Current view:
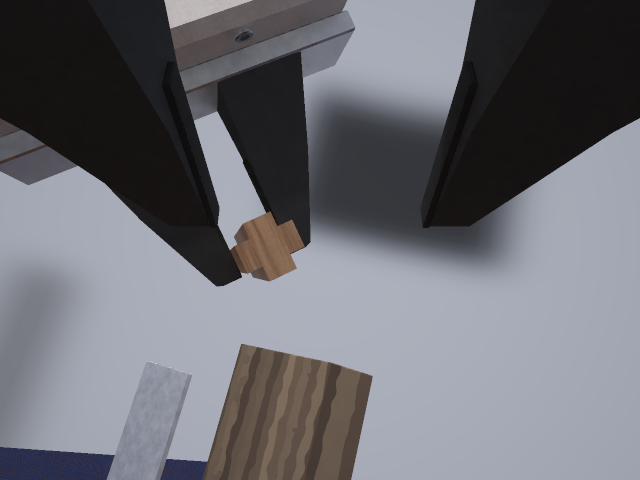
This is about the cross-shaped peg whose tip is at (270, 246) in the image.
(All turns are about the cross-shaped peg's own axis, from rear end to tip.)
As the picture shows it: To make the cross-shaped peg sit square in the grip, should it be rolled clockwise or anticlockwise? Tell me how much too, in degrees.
0.0°

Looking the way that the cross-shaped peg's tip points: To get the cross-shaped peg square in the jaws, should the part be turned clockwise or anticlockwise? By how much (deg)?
0.0°
